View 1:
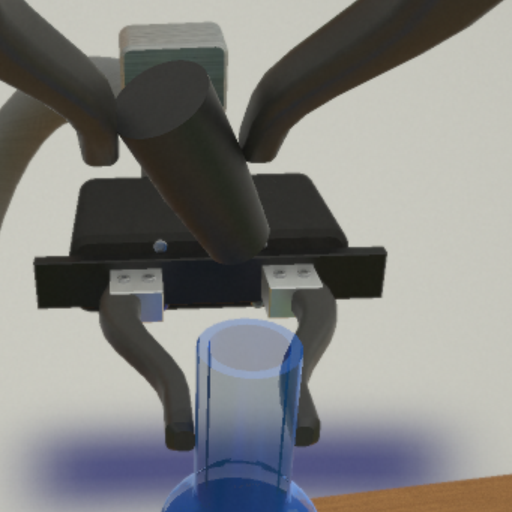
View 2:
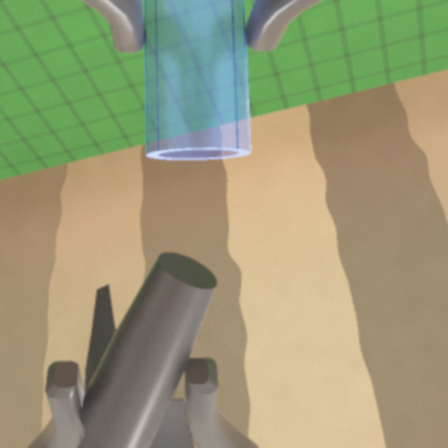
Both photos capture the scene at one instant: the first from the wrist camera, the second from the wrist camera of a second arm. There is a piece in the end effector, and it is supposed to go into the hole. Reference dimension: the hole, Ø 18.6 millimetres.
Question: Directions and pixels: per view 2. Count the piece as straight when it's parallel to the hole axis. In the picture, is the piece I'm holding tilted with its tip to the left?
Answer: No
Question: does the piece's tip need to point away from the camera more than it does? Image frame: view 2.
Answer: yes
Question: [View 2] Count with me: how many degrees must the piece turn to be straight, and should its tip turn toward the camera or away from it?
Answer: 22 degrees, away from the camera.
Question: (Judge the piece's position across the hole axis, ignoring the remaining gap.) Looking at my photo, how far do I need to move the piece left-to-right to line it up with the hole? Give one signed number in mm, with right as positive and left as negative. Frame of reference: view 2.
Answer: +3.1 mm
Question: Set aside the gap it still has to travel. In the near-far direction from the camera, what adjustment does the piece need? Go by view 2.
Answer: Move it farther from the camera.
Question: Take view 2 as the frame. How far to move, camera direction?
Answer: 3.9 mm away from the camera.
